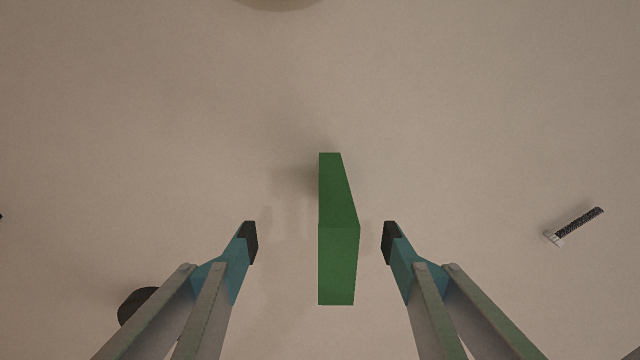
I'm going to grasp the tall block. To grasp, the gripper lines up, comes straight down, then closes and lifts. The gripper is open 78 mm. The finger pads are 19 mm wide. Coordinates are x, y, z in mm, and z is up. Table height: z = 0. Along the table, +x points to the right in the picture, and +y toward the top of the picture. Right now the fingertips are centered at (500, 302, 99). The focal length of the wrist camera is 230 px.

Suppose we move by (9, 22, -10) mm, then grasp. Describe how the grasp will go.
It's held firmly, and lifts cleanly.

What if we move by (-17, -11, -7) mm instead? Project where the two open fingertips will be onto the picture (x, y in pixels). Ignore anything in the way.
(236, 241) and (352, 241)

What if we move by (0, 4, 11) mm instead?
(251, 240) and (387, 240)

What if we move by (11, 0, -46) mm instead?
(284, 199) and (380, 199)

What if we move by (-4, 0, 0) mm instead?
(250, 234) and (375, 234)

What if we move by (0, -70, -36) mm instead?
(275, 273) and (363, 273)

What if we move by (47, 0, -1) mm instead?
(332, 234) and (456, 234)

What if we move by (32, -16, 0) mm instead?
(309, 254) and (428, 254)

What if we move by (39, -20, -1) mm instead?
(319, 258) and (437, 258)
